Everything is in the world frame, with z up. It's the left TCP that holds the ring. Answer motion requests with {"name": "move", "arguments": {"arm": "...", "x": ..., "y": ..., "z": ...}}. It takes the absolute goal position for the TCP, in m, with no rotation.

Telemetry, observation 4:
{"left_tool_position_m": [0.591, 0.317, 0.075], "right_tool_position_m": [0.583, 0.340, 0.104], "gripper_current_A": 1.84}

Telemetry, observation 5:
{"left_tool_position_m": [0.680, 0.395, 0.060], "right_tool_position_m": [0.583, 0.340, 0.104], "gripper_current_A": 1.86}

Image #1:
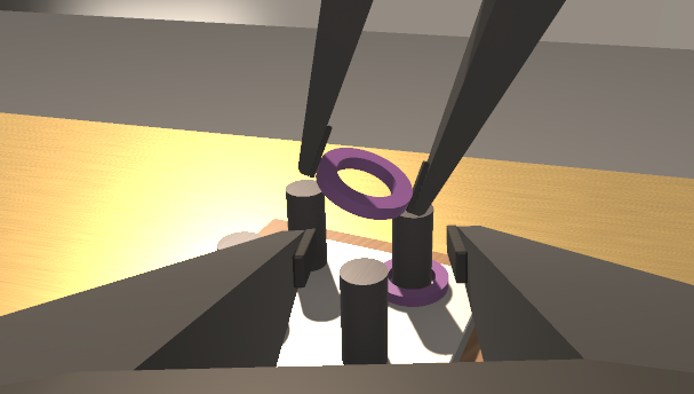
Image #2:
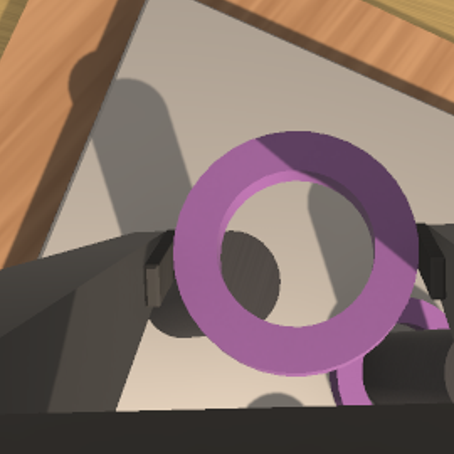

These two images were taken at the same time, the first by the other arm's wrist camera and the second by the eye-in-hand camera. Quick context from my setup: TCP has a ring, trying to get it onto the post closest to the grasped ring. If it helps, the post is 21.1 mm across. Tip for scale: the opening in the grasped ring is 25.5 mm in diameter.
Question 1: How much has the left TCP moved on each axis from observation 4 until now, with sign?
[0.089, 0.078, -0.015]

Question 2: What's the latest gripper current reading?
1.86 A

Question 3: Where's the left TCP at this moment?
[0.680, 0.395, 0.060]
